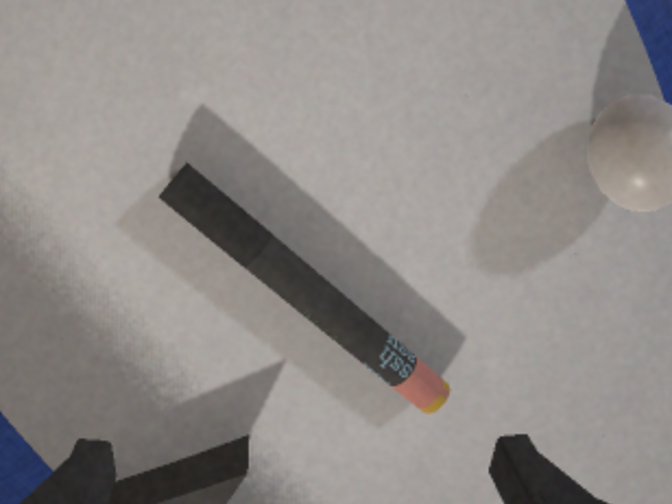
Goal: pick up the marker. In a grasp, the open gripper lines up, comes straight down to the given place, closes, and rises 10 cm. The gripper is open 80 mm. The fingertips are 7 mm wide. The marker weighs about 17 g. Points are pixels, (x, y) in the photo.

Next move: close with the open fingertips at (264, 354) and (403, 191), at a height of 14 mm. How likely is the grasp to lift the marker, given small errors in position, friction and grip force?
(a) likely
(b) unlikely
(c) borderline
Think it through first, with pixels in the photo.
Way in: clear.
The fingers overlap it by 2 mm from their tips.
They meet a corner or a slope.
That's too steep for friction to hold.
Answer: b
